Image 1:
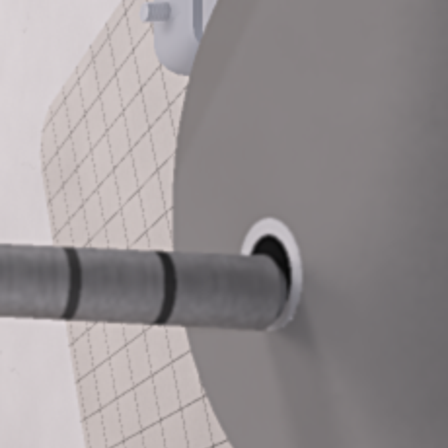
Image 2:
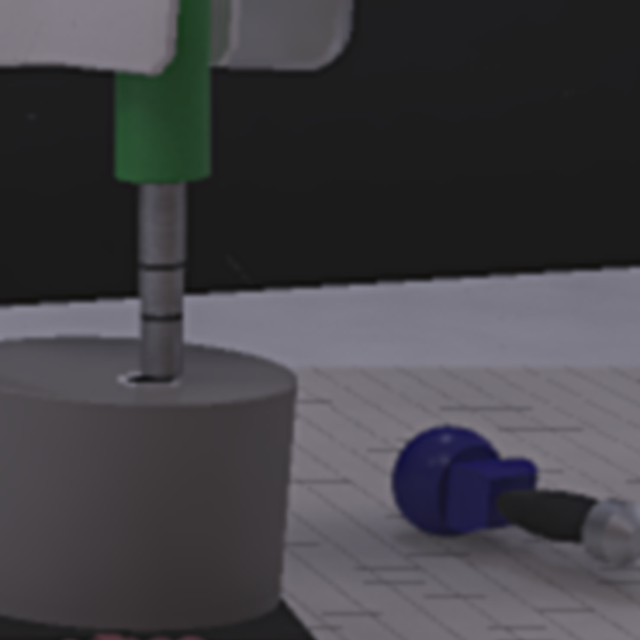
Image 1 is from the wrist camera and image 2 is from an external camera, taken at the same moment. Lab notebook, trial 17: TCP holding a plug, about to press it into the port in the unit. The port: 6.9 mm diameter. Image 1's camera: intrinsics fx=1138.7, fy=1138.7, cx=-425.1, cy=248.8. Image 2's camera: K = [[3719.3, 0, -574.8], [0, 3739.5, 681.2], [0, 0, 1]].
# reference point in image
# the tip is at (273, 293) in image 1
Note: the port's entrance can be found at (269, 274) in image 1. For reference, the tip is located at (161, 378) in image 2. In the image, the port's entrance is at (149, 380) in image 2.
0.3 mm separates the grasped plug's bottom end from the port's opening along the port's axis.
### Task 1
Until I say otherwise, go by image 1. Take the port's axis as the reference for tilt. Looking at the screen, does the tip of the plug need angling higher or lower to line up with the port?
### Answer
Higher

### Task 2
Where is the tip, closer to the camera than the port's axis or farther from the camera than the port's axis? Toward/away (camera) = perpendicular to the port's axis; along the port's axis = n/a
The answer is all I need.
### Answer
closer

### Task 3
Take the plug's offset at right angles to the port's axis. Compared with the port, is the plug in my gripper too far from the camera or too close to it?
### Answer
It's too close to the camera.

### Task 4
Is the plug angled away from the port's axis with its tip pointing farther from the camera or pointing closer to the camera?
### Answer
closer

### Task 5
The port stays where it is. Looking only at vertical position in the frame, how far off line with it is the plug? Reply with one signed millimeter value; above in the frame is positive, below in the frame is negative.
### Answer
-2 mm

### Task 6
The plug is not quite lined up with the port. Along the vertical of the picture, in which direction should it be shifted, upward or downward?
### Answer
Upward
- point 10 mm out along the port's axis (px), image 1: (148, 275)
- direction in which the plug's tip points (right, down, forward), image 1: [0.99, 0.05, -0.11]
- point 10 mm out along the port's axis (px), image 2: (154, 313)
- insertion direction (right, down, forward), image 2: [-0.01, 0.96, 0.27]
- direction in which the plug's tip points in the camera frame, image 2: [0.06, 0.95, 0.31]
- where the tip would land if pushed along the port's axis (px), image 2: (161, 380)
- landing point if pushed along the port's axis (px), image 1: (277, 293)

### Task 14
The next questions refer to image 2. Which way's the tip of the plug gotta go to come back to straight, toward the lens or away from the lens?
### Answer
Toward

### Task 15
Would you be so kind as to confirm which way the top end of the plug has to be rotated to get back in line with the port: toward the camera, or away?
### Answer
Away

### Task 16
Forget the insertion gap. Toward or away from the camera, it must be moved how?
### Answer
Toward the camera
